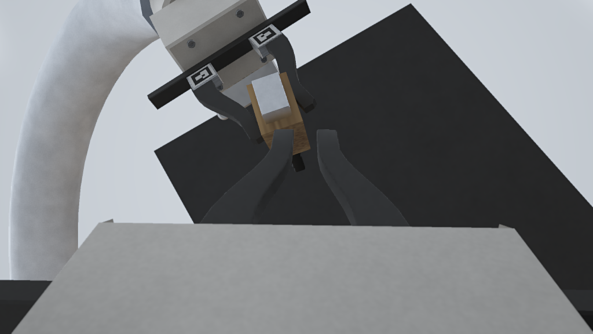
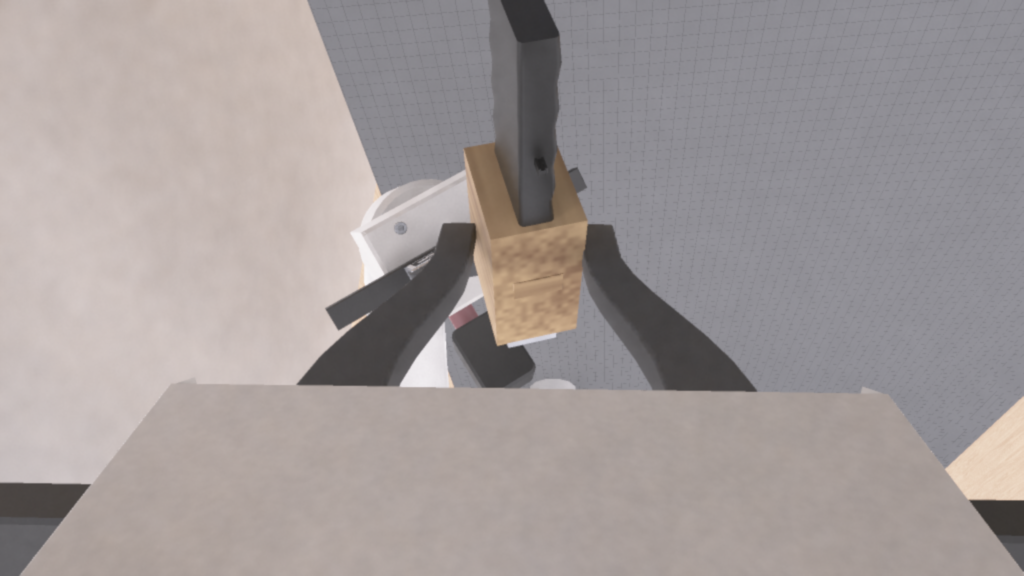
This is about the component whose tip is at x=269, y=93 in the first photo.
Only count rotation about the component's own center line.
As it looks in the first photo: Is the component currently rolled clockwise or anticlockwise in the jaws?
Clockwise
